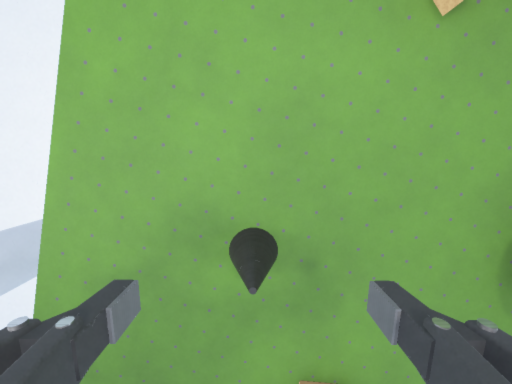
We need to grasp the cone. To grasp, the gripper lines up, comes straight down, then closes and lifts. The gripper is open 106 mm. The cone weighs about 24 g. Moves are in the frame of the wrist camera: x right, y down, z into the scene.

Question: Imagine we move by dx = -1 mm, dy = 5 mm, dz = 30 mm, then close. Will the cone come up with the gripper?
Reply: Yes

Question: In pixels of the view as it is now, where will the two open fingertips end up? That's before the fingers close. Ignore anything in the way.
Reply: [165, 279] and [339, 280]

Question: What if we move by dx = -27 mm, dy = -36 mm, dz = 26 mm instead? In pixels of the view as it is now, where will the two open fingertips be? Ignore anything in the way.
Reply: [119, 212] and [299, 213]

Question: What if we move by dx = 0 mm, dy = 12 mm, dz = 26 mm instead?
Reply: [164, 294] and [344, 294]
